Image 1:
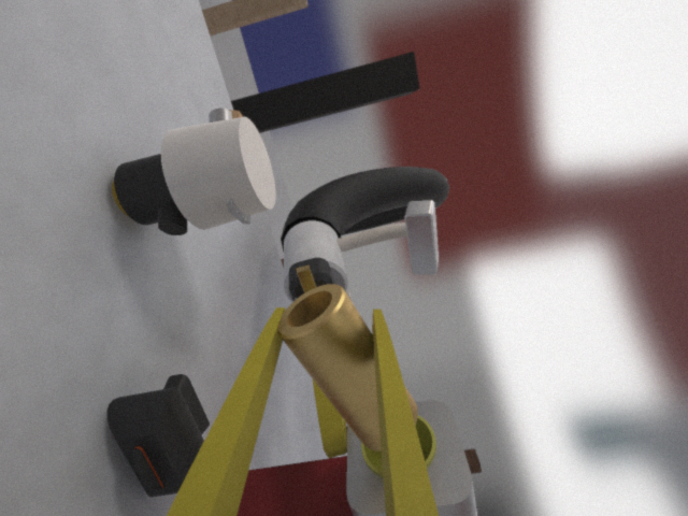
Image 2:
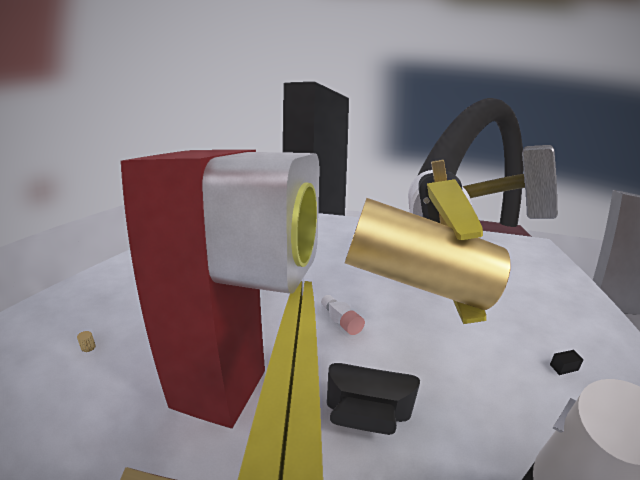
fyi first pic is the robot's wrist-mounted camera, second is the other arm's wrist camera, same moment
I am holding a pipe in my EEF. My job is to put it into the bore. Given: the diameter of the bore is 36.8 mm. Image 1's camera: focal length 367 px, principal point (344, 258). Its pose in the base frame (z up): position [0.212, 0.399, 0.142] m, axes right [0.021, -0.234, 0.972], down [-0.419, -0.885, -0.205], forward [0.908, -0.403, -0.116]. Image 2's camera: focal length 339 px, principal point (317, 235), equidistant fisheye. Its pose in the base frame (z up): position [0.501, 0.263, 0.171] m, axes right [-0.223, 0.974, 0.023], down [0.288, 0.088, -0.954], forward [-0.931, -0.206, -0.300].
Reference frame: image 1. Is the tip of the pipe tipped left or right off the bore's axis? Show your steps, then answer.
Tip at (386, 419)
50 mm back along its center line: (338, 350)
If it were straight, that would be at (365, 340)
The difference has a component of 28.9 px left
At about 2.23 px/mm, that's 28.9 / 2.23 = 13.0 mm
Its back end leans asin(13.0 / 50) = 15° that way, so its tip points right
Final answer: right
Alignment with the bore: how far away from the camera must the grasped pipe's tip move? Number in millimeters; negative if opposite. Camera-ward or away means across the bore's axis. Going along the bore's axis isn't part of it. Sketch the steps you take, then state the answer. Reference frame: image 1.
Image 1: tip at (386, 419), bore at (397, 441)
Image 2: tip at (355, 230), bore at (307, 225)
Let g be the gap along the axis, d the offset away from image 1's camera, and s the offset to the right in image 1
s ≈ -2.5 mm
In image 1 it looks 10.8 mm out along the axis: 0.62 g + 0.78 d + 0.01 s = 10.8
In image 2 it looks 22.9 mm out along the axis: 0.97 g - 0.21 d - 0.09 s = 22.9
Solving: g = 22.5 mm, d = -4.0 mm
Final answer: 4.0
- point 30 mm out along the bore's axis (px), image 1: (387, 400)
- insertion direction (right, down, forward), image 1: [0.23, 0.88, 0.41]
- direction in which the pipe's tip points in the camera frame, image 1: [0.48, 0.79, 0.38]
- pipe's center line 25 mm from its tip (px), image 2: (404, 247)
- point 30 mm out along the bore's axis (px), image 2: (370, 230)
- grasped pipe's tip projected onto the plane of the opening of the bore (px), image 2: (309, 226)
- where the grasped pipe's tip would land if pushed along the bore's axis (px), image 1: (394, 449)
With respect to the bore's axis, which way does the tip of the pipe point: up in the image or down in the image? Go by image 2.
up
